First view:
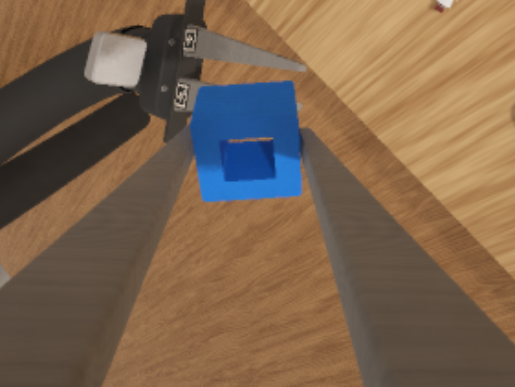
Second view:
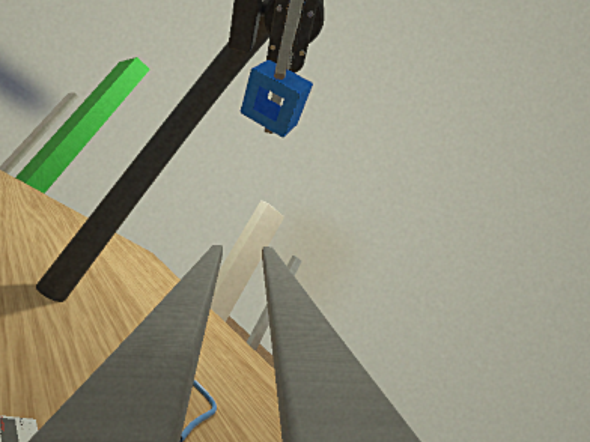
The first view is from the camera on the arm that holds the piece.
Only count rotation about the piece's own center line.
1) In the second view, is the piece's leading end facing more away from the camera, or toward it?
Toward

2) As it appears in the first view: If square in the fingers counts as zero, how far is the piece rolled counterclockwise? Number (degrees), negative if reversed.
7
